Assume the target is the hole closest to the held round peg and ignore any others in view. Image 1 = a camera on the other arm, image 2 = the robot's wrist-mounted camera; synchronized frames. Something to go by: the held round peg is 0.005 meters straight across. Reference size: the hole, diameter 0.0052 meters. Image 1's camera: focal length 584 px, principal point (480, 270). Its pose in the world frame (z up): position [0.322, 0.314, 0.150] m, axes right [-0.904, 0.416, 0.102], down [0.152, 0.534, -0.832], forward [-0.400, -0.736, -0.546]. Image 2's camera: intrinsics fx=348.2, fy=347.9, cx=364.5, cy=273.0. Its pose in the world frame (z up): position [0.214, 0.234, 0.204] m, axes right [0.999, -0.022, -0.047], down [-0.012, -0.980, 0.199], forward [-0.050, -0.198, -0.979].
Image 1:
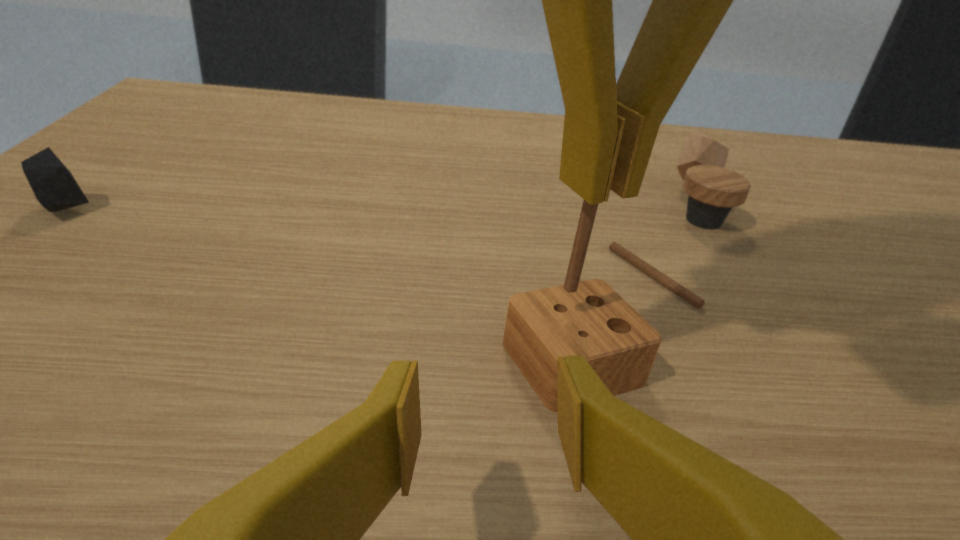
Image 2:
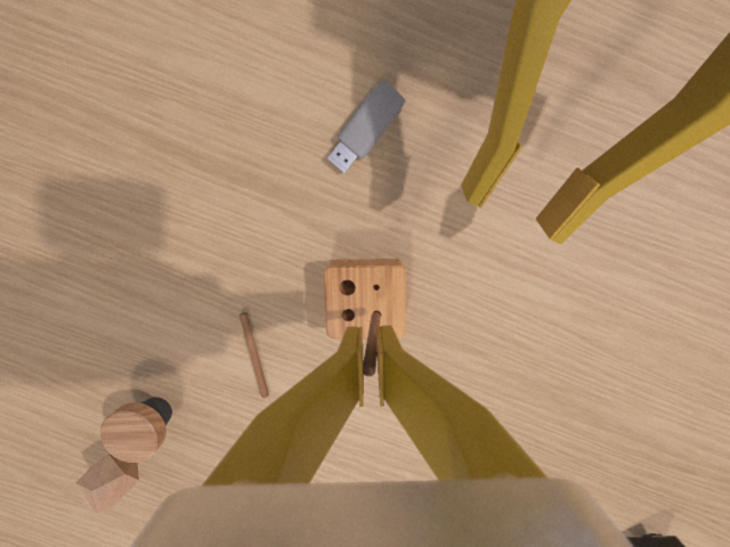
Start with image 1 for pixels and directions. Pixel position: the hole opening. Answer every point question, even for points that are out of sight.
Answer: (560, 308)
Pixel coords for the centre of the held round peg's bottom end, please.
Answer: (569, 289)
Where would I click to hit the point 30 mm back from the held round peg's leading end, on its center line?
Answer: (587, 214)
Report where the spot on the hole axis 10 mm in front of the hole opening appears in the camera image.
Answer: (565, 286)
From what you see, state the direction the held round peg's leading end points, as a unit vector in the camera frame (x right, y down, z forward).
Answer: [-0.12, 0.85, 0.52]
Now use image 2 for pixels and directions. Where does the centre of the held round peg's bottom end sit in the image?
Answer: (375, 316)
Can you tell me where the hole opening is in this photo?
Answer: (376, 315)
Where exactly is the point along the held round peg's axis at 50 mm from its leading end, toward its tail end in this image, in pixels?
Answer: (369, 361)
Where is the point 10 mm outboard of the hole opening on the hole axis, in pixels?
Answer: (376, 321)
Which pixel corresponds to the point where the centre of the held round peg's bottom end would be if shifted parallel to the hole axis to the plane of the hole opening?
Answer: (376, 310)
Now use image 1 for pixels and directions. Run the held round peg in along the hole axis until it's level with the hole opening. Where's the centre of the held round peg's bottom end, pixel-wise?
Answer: (564, 312)
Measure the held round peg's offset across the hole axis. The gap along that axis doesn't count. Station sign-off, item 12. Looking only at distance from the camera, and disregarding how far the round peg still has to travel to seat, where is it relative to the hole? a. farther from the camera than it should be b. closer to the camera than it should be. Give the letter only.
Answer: b
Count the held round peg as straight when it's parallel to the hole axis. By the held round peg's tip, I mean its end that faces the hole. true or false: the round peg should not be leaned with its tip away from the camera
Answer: false
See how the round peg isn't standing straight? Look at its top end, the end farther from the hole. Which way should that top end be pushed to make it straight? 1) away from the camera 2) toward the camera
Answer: 2
